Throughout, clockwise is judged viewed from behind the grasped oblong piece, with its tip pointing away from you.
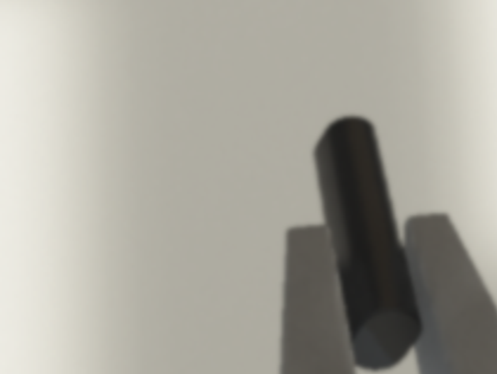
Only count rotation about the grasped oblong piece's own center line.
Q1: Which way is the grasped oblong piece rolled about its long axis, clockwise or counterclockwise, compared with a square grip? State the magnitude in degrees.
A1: 28° clockwise
